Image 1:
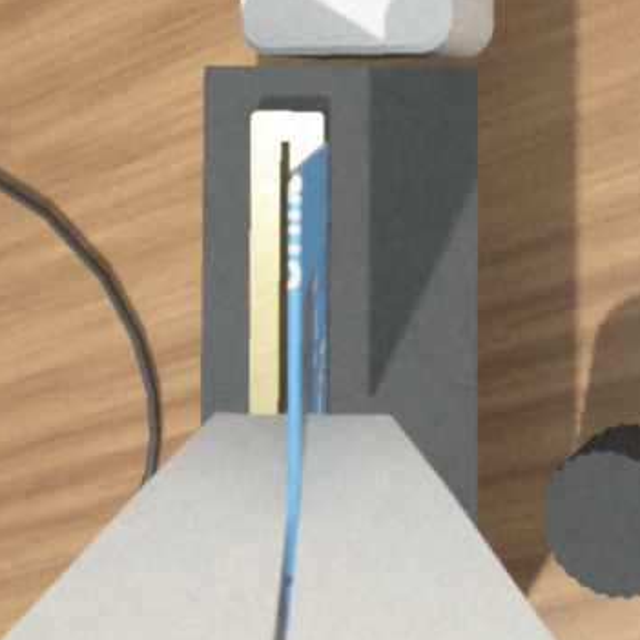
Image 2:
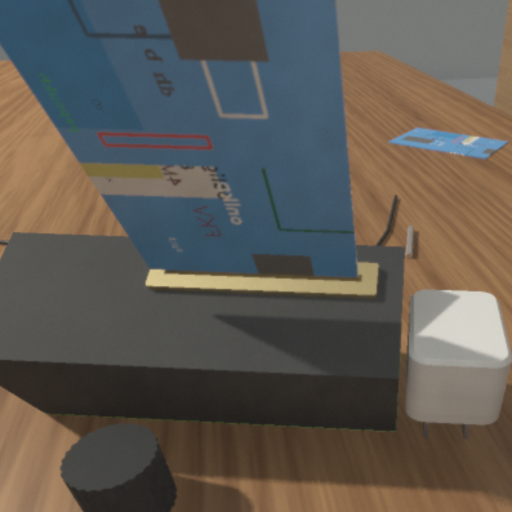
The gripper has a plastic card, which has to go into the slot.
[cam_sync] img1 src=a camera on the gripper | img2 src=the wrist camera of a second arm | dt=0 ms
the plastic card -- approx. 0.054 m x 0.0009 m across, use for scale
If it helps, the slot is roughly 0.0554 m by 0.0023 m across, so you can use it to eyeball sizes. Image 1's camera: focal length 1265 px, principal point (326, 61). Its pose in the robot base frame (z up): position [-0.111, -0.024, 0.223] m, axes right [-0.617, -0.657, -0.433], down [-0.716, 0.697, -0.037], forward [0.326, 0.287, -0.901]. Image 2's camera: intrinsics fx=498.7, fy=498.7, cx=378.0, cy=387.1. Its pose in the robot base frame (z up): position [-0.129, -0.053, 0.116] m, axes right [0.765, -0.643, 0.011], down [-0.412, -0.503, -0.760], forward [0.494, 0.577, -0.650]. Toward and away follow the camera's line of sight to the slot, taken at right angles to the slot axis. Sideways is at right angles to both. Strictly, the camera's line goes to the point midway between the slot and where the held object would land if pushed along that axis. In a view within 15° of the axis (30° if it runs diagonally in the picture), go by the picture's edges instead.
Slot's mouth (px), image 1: (285, 321)
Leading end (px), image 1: (323, 327)
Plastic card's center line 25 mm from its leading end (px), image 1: (318, 361)
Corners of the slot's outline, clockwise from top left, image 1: (279, 140), (294, 140), (292, 504), (276, 504)
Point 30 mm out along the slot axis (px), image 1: (272, 360)
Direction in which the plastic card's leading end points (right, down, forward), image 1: [0.03, 0.04, 1.00]
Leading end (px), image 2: (253, 272)
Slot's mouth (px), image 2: (262, 274)
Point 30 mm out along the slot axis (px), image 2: (232, 189)
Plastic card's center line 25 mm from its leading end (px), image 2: (225, 197)
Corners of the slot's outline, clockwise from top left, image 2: (166, 267), (361, 274), (361, 281), (164, 273)
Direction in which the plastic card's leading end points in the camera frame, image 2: [0.02, 0.43, 0.90]
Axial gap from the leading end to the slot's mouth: 8.5 mm
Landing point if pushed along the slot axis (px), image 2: (261, 292)
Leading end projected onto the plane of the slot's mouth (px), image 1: (325, 317)

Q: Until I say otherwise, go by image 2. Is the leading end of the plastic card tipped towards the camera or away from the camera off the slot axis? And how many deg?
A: 0.1 degrees towards

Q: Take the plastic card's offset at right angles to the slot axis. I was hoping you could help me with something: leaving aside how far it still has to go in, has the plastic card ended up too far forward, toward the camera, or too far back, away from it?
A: forward

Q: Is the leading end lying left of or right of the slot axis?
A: Left
